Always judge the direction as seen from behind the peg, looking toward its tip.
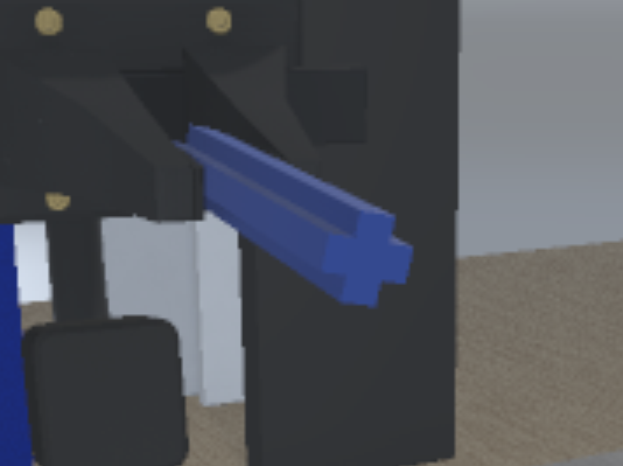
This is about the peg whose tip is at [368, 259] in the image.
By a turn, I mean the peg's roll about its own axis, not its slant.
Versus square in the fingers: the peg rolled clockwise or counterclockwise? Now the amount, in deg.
Counterclockwise, 13°

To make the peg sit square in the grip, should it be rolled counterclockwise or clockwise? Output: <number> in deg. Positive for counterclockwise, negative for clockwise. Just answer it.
-13

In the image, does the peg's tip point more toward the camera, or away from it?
Toward
